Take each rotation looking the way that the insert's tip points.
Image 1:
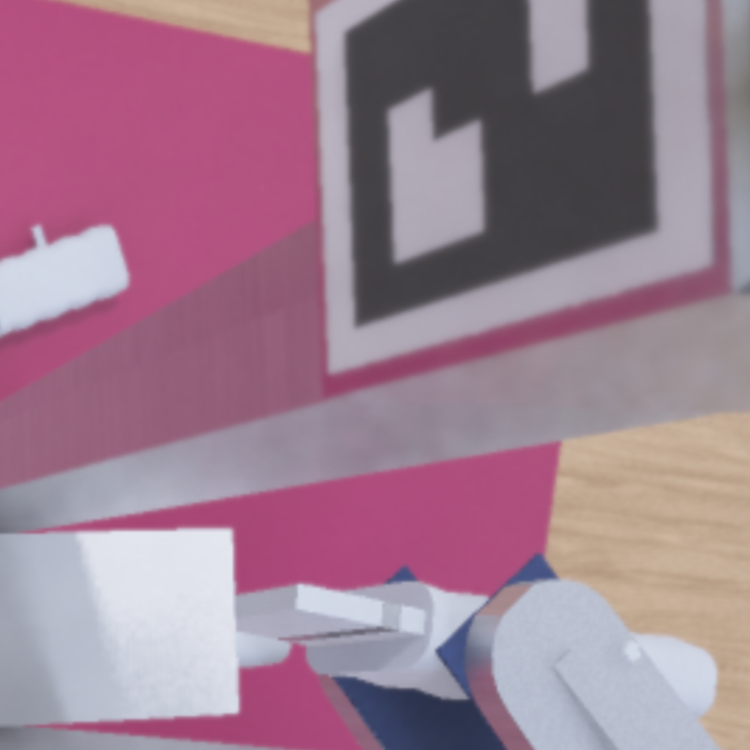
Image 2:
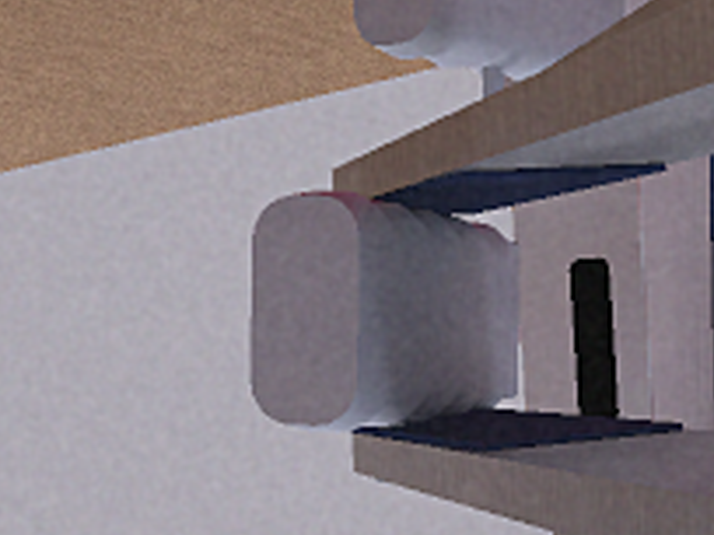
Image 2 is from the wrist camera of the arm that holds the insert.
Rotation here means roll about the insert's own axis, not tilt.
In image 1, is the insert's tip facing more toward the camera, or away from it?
toward
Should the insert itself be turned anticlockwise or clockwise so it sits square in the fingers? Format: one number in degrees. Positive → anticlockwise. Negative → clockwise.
4.3
